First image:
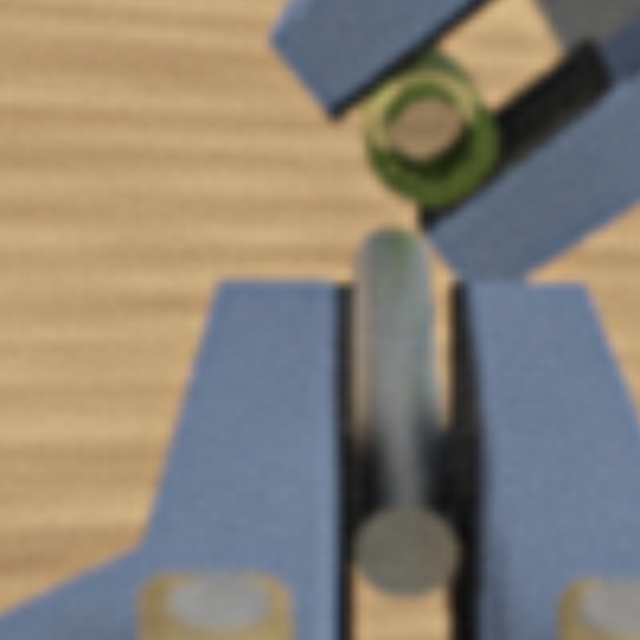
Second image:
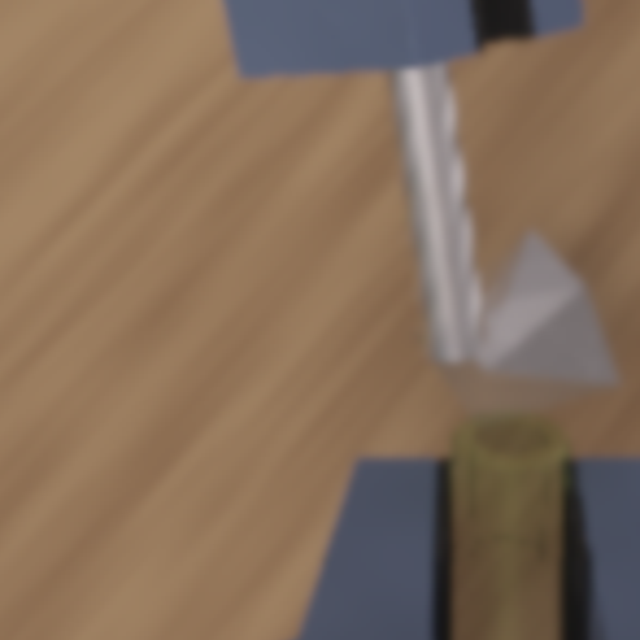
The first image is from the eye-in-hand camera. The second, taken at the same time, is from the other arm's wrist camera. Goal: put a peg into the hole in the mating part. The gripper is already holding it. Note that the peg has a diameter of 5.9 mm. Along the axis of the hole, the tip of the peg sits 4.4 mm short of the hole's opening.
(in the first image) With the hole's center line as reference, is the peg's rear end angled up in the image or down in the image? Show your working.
Tip at [391, 262]
30 mm back along its center line: [400, 450]
If it were straight, that would be at [407, 356]
The difference has a component of 96.9 px down in the image
At about 15.64 px/mm, that's 96.9 / 15.64 = 6.2 mm
Its rear end leans asin(6.2 / 30) = 12° that way, so its tip points up in the image
Answer: Down
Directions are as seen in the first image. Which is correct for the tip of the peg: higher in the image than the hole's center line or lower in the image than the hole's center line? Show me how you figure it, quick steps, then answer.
Tip at [391, 262], hole at [430, 140]
Gap along the axis ≈ 4.4 mm
Pushed straight in, it lands at [389, 250]
Its miss has a component of 110.9 px down in the image
Scale that way ≈ 12.61 px/mm
Offset = 110.9 / 12.61 = 8.8 mm
Answer: Lower
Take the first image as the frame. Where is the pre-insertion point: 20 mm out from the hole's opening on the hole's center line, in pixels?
[445, 181]
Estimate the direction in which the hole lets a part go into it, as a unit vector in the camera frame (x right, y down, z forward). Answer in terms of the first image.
[0.03, -0.02, 1.00]
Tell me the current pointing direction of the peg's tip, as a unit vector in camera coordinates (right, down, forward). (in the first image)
[0.04, -0.23, 0.97]
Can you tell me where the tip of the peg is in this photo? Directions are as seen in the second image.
[456, 351]
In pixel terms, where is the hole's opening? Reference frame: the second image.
[510, 436]
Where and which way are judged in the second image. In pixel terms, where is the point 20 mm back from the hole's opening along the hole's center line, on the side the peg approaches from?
[517, 224]
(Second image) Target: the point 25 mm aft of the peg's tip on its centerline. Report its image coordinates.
[418, 86]
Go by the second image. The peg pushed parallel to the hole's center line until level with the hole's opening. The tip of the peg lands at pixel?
[456, 394]
